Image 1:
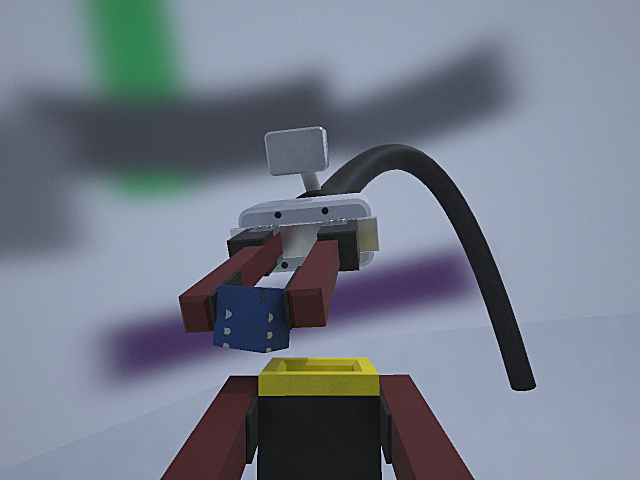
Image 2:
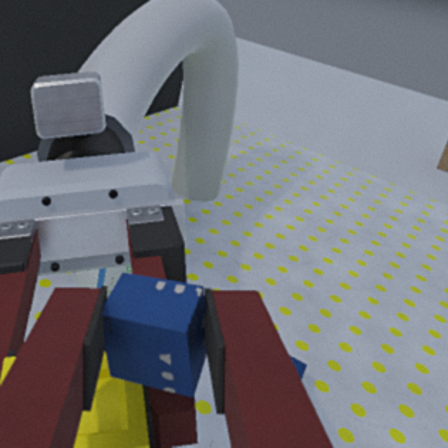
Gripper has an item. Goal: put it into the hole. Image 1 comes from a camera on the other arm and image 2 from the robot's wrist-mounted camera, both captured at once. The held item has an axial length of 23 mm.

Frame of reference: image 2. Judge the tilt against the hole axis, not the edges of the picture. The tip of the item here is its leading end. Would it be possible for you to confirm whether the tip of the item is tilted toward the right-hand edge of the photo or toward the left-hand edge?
It is tilted toward the right-hand edge.
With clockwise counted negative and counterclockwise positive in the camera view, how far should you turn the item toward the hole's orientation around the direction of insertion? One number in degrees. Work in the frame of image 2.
+27°
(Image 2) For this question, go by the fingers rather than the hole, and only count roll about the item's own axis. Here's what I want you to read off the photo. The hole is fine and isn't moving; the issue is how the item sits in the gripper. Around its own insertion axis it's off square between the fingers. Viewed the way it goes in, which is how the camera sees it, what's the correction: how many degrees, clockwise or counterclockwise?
19 degrees counterclockwise
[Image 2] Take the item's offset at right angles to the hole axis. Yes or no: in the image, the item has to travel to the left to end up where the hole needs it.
Yes
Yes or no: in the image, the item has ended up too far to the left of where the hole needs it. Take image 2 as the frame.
No
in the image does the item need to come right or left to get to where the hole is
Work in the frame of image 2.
left
